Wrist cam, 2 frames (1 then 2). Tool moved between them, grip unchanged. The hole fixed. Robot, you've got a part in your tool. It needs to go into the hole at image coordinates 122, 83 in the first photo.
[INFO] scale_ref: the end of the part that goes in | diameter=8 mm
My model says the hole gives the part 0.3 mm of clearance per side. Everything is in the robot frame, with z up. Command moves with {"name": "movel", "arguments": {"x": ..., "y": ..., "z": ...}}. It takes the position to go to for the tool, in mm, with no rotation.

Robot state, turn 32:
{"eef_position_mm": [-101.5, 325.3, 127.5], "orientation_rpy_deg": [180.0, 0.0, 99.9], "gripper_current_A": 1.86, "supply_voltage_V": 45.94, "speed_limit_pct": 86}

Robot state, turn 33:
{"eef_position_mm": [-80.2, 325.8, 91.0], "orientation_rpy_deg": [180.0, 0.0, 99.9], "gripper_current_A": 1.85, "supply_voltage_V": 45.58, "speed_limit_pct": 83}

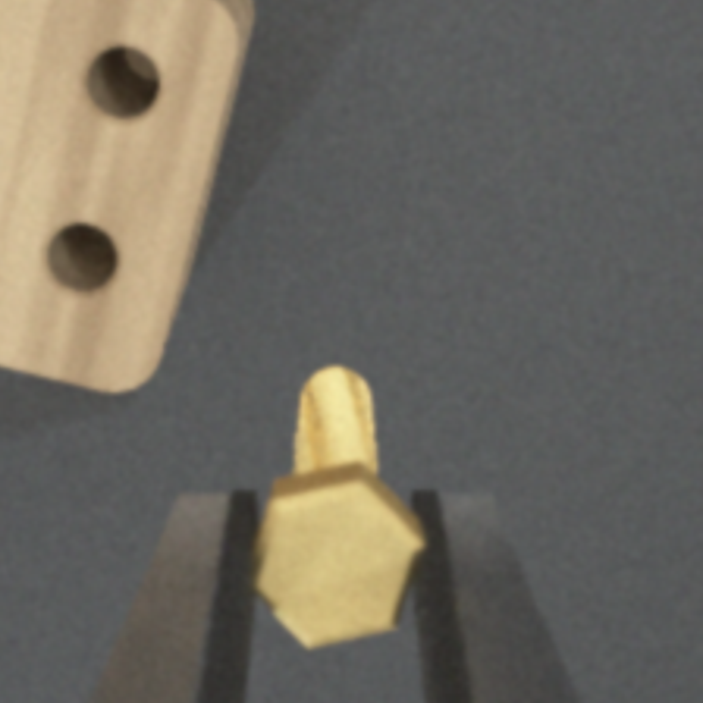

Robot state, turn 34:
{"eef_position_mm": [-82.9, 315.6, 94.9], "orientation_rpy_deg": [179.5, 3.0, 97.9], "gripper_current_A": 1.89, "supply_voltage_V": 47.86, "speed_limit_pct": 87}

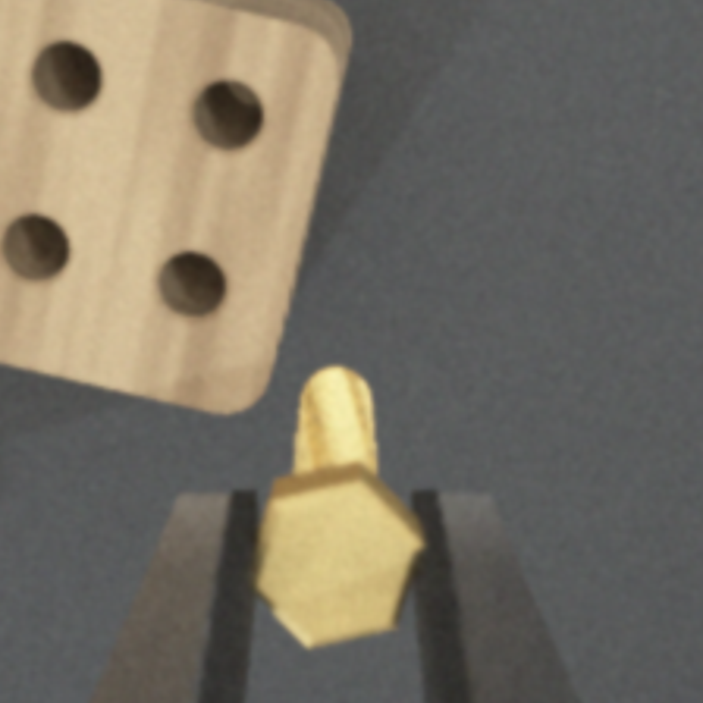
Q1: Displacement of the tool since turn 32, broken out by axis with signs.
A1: [18.6, -9.7, -32.6]
